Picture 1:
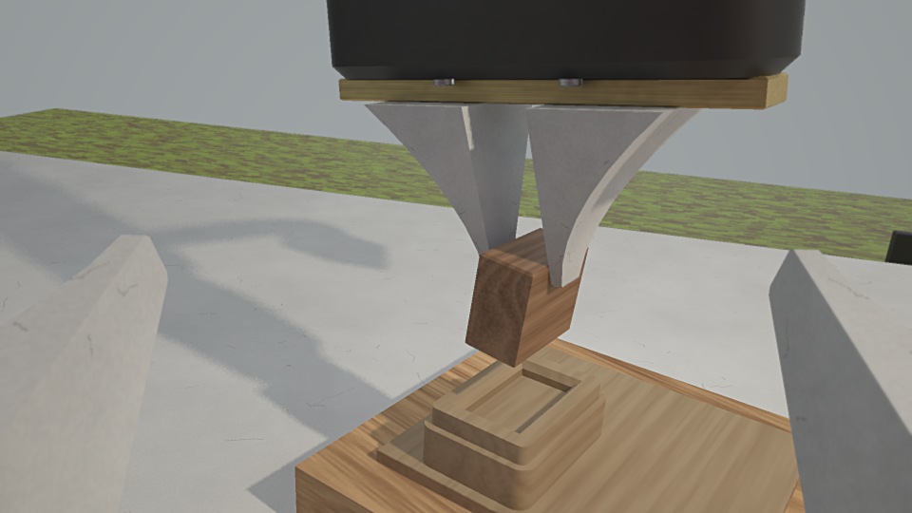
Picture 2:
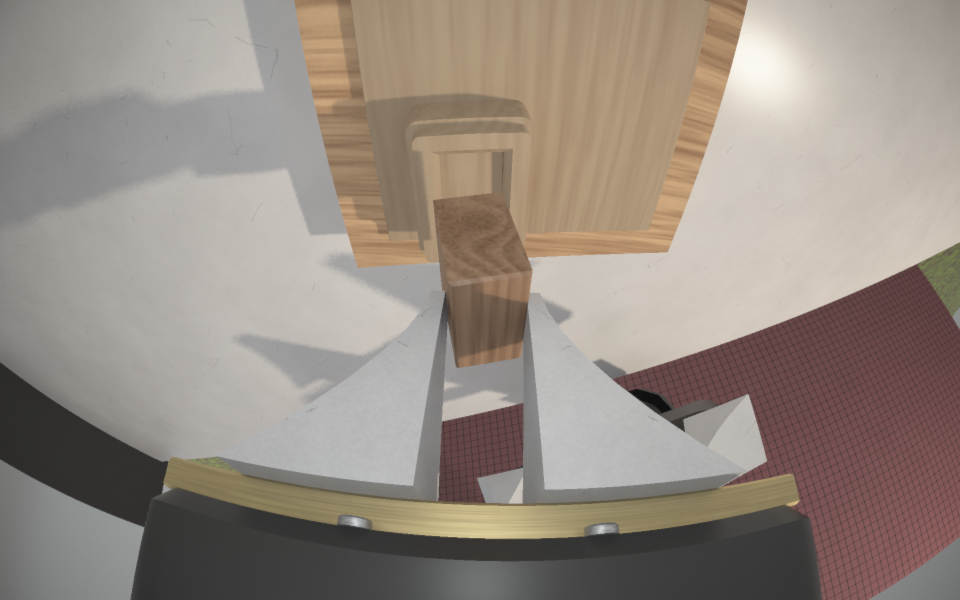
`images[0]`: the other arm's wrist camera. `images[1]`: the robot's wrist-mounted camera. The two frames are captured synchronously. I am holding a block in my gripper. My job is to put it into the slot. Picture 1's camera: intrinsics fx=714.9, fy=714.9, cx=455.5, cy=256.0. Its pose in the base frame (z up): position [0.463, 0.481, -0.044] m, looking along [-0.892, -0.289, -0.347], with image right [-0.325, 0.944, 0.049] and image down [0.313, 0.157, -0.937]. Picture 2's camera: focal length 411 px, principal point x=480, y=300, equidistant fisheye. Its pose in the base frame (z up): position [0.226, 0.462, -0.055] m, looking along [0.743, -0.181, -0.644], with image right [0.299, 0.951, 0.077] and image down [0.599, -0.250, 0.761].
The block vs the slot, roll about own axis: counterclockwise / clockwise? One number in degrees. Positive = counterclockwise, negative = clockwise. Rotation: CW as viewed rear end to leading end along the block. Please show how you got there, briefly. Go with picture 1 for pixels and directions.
Across its leading end, its midline runs from x=497, y=327 to x=541, y=348
Matched to the slot, that would run from x=497, y=327 to x=541, y=348
So it's rolled about 0°
So: 0

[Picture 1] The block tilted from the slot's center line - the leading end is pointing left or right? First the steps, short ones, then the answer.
Leading end at x=518, y=337
20 mm back along its center line: x=532, y=271
If it were straight, that would be at x=524, y=269
The difference has a component of 7.5 px right
At about 3.85 px/mm, that's 7.5 / 3.85 = 1.9 mm
Its rear end leans asin(1.9 / 20) = 5° that way, so its leading end points left
So: Left

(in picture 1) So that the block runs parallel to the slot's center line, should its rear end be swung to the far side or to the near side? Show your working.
If it were straight, the block would be seen about 64° from end-on
It's seen about 61° from end-on
Its rear end leans 64 - 61 = 3° to the near side, so its leading end points to the far side
So: Far side

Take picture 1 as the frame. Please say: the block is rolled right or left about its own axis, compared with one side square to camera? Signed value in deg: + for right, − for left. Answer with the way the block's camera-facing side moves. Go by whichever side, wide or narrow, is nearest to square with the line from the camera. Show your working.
Across its leading end, its midline runs from x=497, y=327 to x=541, y=348
Square to the camera, that would run from x=493, y=332 to x=544, y=343
So it's rolled about 26° left
So: -26
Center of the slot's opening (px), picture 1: x=520, y=392
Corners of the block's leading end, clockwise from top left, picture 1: x=467, y=344, x=523, y=311, x=565, y=331, x=513, y=367
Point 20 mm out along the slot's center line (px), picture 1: x=526, y=327
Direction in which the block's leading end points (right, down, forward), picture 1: [-0.14, 0.90, 0.40]
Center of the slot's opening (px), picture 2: x=472, y=204
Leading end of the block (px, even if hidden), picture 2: x=468, y=242
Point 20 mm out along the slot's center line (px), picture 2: x=478, y=252
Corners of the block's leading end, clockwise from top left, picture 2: x=435, y=200, x=498, y=193, x=495, y=277, x=443, y=284
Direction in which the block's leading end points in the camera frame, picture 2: [-0.19, -0.75, 0.64]
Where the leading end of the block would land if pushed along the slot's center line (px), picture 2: x=465, y=204
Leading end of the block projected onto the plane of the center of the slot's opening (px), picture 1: x=514, y=389

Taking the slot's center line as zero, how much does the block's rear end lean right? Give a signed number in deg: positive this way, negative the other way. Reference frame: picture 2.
6

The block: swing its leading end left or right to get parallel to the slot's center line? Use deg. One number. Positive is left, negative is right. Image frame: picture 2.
-6
